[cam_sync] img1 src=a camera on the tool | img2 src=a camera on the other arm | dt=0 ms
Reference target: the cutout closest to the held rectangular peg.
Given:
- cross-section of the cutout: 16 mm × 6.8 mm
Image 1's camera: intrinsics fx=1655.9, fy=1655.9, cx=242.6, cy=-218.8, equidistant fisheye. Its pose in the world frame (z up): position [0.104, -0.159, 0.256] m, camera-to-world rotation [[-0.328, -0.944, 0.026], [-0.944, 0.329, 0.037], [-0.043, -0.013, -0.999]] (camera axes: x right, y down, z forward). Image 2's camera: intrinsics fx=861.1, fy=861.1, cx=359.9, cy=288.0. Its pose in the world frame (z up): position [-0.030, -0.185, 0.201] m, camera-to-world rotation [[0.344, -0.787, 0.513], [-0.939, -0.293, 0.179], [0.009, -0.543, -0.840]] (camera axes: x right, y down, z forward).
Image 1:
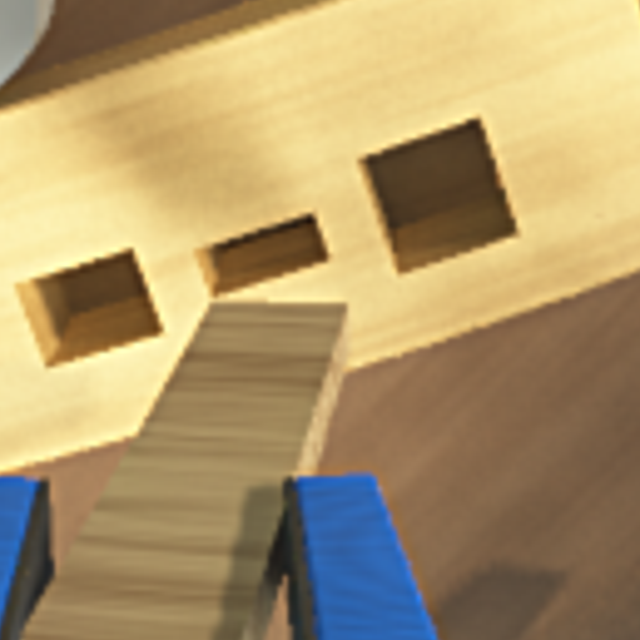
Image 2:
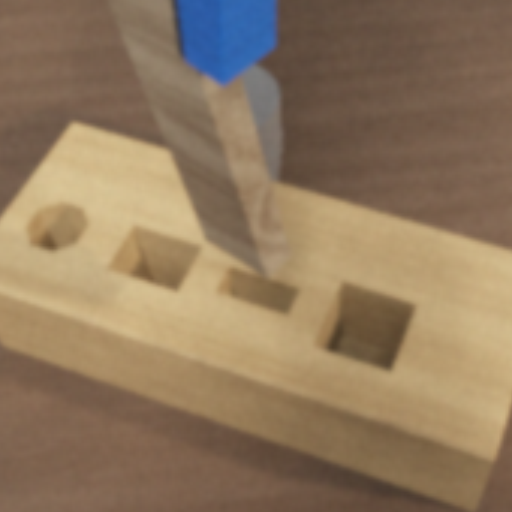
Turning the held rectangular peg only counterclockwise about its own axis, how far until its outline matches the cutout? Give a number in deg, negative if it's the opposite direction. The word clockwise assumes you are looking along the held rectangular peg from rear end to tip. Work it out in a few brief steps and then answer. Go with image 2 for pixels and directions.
Across its tip, its midline runs from [235, 259] to [259, 236]
Matched to the cutout, that would run from [240, 261] to [255, 234]
So it's rolled about 19° clockwise
Answer: 19

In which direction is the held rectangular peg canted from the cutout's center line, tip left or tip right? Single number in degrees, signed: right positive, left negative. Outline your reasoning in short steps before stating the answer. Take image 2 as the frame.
Tip at [247, 247]
50 mm back along its center line: [168, 17]
If it were straight, that would be at [209, 27]
The difference has a component of 40.0 px left
At about 7.6 px/mm, that's 40.0 / 7.6 = 5.3 mm
Its rear end leans asin(5.3 / 50) = 6° that way, so its tip points right
Answer: 6

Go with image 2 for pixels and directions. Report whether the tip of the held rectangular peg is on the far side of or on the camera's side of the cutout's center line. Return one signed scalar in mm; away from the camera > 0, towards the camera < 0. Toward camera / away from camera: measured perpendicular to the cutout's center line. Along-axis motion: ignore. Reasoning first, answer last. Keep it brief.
Image 2: tip at [247, 247], cutout at [258, 290]
Image 1: tip at [280, 328], cutout at [262, 255]
Let g be the gap along the axis, d the offset away from image 2's camera, and s the offset to the right in image 2
s ≈ -0.6 mm
In image 2 it looks 8.0 mm out along the axis: 0.55 g + 0.84 d = 8.0
In image 1 it looks 8.1 mm out along the axis: 0.27 g - 0.52 d - 0.81 s = 8.1
Solving: g = 20.6 mm, d = -4.0 mm
Answer: -4.0

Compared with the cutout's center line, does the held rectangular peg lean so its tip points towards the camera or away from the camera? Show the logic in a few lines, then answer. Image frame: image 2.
If it were straight, the held rectangular peg would be seen about 36° from end-on
It's seen about 40° from end-on
Its rear end leans 40 - 36 = 4° away from the camera, so its tip points towards the camera
Answer: towards
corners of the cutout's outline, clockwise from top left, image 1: [193, 250], [314, 211], [331, 260], [211, 298]
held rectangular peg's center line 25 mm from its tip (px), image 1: [244, 412]
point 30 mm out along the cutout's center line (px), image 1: [253, 329]
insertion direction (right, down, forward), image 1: [0.04, 0.01, 1.00]
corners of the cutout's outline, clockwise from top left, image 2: [229, 266], [300, 288], [288, 315], [215, 292]
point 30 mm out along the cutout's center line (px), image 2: [242, 197]
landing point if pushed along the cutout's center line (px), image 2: [258, 307]
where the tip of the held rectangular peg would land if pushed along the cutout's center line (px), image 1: [283, 277]
